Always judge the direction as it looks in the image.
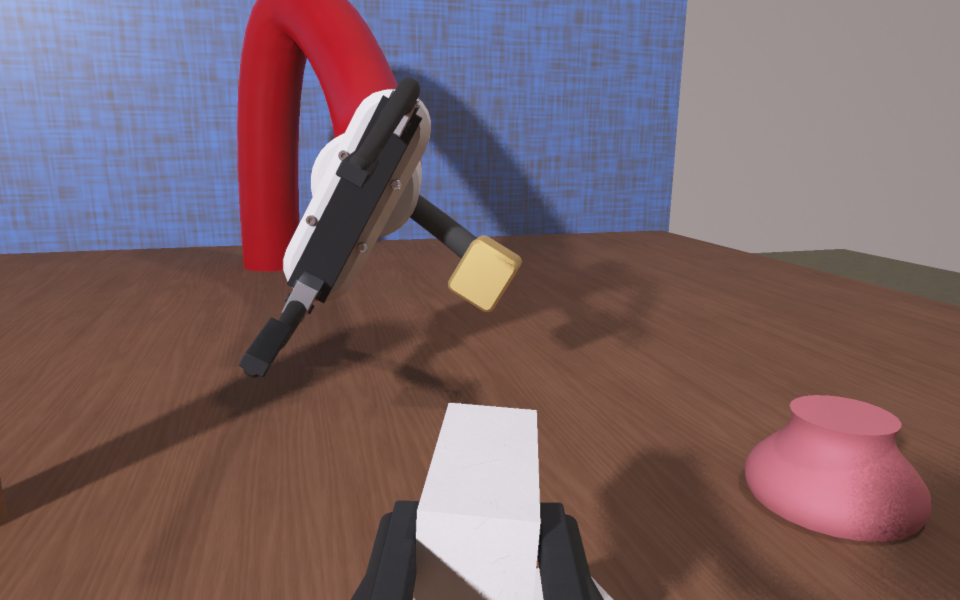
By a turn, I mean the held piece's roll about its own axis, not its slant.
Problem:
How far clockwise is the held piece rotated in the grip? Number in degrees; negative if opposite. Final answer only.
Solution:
3
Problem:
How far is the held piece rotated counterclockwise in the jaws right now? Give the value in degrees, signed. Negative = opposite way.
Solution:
-3
